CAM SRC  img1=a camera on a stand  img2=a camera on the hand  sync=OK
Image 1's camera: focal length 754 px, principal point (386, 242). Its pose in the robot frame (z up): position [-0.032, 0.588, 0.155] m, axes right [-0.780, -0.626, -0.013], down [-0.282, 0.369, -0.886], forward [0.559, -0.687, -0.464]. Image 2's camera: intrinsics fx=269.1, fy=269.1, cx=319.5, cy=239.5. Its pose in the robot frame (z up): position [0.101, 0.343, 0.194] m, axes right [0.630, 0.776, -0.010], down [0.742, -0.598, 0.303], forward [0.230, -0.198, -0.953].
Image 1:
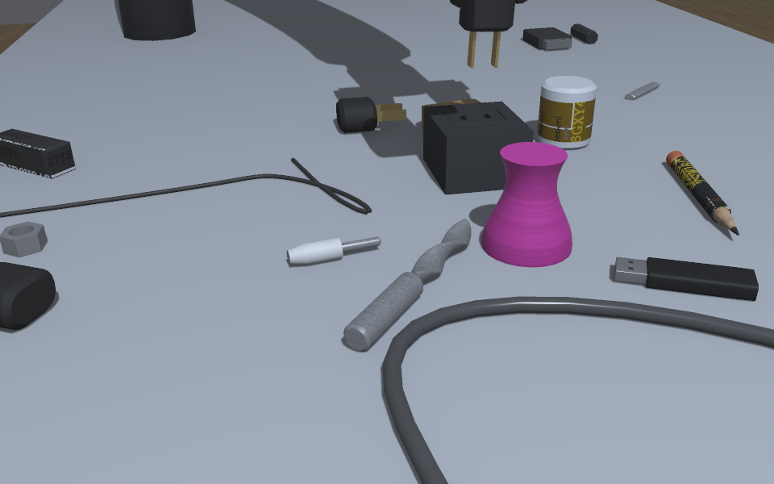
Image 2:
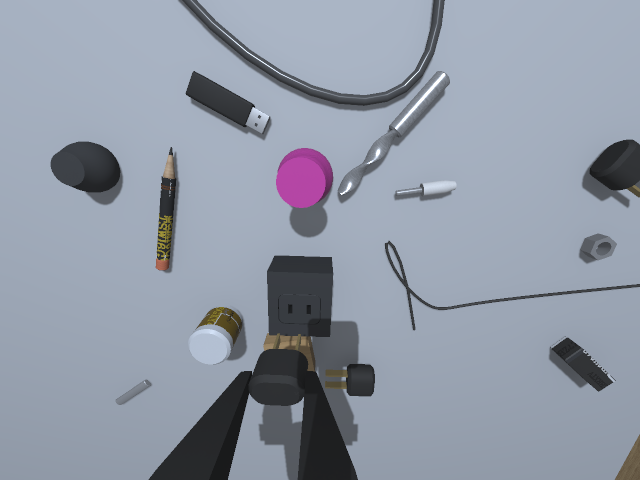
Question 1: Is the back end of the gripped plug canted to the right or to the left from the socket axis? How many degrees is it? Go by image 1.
Right, 2°
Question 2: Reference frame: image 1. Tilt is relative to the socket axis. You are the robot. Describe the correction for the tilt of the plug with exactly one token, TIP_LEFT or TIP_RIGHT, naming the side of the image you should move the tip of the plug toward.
TIP_RIGHT
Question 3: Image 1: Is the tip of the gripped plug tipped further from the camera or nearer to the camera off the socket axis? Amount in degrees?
0°
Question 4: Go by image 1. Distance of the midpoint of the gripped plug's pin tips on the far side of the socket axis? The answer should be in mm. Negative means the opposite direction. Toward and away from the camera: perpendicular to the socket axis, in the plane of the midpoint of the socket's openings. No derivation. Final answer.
5.3
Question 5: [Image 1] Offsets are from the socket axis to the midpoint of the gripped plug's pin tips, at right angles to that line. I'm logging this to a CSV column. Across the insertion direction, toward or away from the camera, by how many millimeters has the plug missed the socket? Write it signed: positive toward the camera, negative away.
-5.3
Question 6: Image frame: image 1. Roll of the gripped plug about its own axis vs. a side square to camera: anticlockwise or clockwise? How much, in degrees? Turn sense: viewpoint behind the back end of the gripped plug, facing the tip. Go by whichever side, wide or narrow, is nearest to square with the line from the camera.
Anticlockwise, 20°
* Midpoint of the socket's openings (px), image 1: (474, 116)
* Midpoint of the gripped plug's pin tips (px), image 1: (482, 66)
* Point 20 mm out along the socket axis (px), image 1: (476, 78)
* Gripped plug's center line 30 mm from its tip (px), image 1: (487, 5)
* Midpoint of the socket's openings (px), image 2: (299, 309)
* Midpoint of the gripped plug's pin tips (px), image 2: (289, 337)
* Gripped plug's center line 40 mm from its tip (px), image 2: (275, 392)
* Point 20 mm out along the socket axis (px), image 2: (296, 327)
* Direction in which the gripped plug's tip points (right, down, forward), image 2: [0.05, -0.30, 0.95]
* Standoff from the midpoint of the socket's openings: 24.7 mm
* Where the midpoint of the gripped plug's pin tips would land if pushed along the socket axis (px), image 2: (293, 314)
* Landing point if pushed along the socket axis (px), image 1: (480, 113)
